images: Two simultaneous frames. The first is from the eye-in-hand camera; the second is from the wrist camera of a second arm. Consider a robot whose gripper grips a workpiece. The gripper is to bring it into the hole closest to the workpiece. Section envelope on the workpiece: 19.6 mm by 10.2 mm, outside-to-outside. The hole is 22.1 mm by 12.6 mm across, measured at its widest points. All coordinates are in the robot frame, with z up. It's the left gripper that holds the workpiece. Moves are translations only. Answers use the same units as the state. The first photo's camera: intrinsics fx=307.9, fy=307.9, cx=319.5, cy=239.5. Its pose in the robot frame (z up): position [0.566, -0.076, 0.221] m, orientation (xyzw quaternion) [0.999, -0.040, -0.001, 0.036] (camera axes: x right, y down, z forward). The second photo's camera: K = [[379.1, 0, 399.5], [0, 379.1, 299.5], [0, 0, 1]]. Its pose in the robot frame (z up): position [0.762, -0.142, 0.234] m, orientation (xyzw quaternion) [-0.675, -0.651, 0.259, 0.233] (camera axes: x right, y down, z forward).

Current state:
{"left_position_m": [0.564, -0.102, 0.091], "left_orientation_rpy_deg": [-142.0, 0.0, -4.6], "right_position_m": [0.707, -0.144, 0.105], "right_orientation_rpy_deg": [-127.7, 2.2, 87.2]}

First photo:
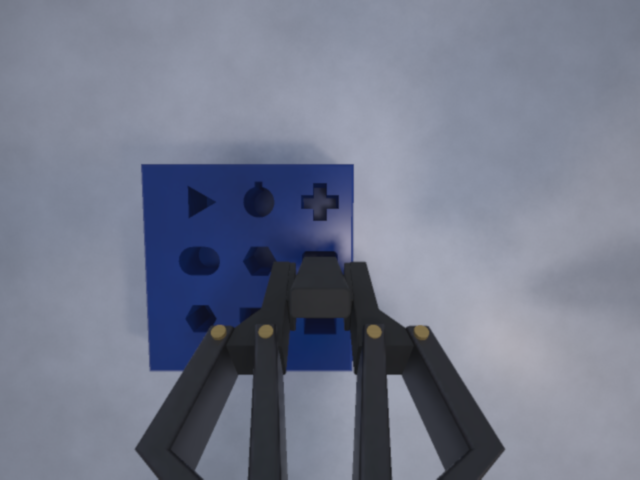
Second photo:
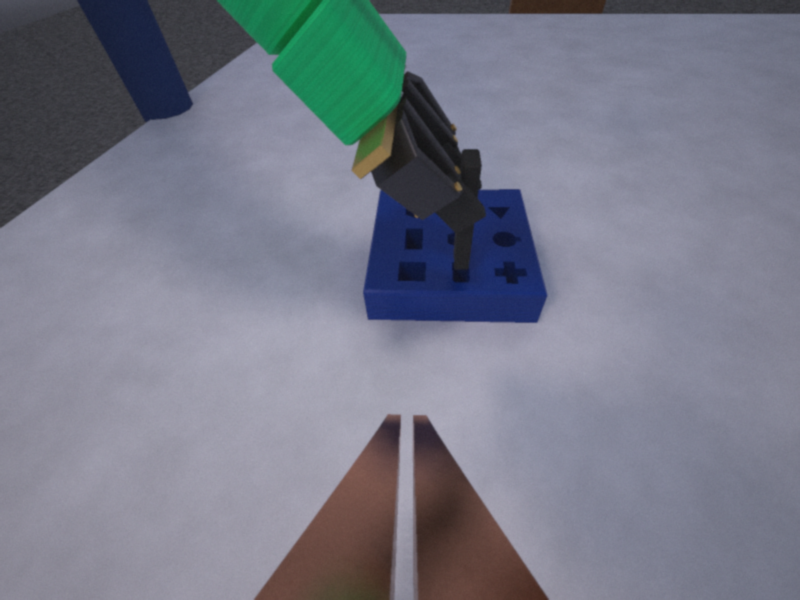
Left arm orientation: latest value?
[-142.0, 0.0, -4.6]
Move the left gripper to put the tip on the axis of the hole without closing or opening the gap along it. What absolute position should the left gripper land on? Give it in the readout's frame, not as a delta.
[0.564, -0.101, 0.091]
